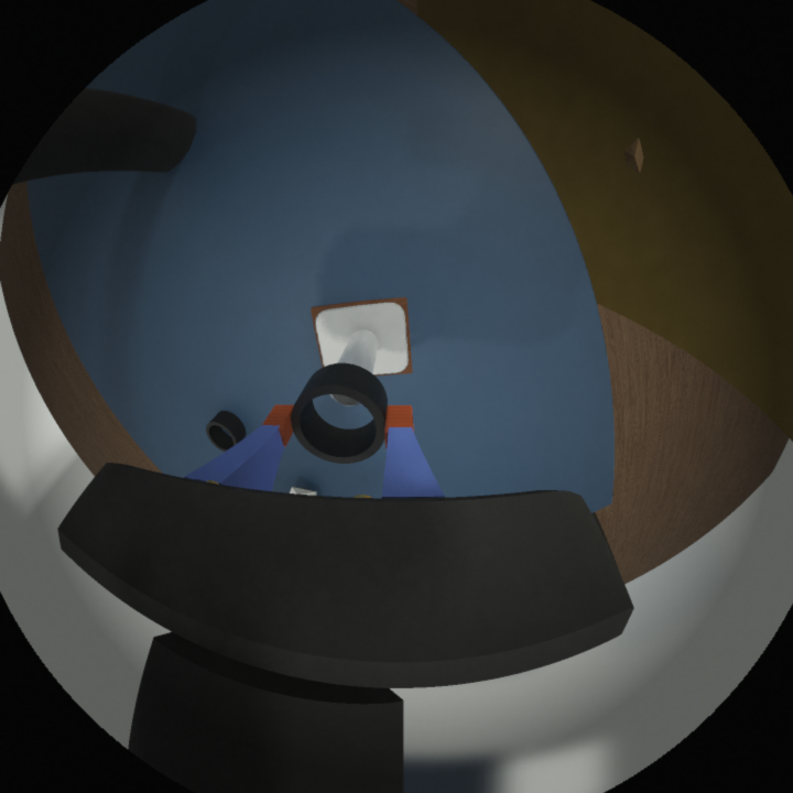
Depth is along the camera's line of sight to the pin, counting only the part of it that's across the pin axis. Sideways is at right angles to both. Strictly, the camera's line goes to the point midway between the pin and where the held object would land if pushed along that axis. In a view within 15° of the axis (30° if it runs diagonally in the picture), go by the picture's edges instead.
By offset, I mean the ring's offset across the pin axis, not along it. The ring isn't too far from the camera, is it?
Yes, it is.

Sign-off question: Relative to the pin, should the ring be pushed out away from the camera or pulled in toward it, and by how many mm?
In toward the camera, 1.4 mm

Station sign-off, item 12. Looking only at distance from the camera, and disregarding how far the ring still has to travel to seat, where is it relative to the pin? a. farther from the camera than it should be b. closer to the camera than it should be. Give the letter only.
a
